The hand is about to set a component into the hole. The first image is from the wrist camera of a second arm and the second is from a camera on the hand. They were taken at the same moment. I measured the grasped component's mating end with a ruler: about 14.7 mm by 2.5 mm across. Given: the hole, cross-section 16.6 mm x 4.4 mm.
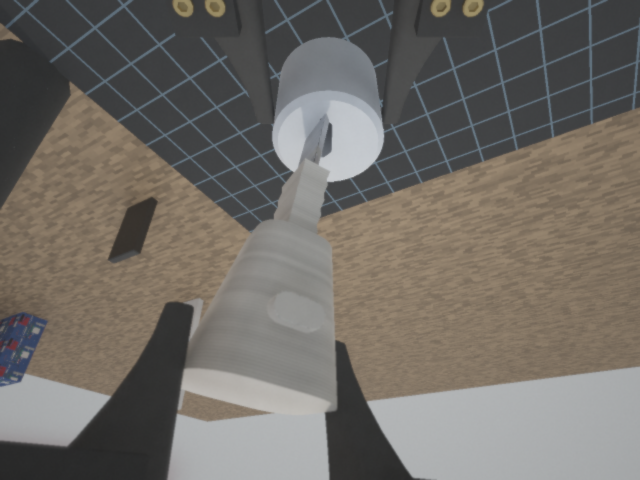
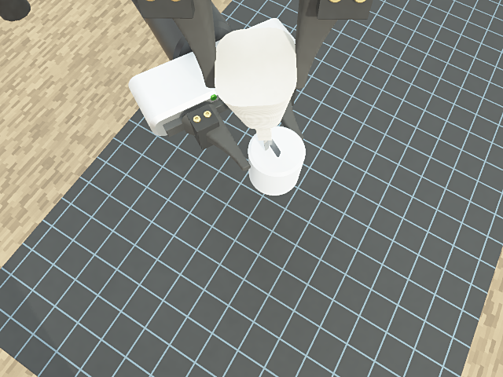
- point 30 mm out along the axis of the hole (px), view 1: [325, 203]
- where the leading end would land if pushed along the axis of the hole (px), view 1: [318, 125]
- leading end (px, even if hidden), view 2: [266, 141]
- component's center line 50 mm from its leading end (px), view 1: [284, 259]
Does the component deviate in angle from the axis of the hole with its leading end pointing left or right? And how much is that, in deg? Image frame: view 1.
right, 9 degrees
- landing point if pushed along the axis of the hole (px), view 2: [266, 142]
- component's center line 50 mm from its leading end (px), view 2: [261, 105]
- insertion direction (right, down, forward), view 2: [-0.01, 0.37, 0.93]
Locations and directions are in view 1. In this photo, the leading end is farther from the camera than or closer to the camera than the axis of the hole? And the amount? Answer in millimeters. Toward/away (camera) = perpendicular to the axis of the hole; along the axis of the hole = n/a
closer, 5.3 mm
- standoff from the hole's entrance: 1.4 mm
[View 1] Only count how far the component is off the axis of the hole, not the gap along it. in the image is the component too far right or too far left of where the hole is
too far left
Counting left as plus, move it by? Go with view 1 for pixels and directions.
-2.5 mm
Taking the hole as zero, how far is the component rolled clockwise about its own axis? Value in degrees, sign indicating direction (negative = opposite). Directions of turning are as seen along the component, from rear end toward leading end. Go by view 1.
+29
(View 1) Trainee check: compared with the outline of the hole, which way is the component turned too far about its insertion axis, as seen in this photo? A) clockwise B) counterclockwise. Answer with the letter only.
A
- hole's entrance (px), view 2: [273, 146]
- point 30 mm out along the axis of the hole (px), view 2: [276, 120]
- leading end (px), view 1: [318, 128]
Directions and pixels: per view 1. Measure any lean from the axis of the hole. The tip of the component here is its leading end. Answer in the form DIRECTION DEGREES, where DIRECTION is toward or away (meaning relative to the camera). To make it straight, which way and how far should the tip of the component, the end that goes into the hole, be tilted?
away 6
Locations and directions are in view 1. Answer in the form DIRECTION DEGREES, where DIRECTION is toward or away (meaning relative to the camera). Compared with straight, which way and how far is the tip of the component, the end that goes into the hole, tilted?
toward 6
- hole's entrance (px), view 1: [325, 138]
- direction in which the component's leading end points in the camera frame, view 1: [0.17, -0.84, 0.52]
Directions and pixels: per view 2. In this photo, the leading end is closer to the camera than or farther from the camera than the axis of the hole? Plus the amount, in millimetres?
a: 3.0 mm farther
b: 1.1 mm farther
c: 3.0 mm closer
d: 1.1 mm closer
a
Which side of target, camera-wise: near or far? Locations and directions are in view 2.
Far.
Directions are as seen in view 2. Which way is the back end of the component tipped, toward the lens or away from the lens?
Toward the lens
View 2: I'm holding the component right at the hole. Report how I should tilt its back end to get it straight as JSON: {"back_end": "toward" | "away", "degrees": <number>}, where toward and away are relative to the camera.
{"back_end": "away", "degrees": 10}
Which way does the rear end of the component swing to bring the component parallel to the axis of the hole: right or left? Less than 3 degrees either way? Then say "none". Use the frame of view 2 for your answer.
right
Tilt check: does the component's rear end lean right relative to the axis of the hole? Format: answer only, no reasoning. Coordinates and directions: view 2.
no
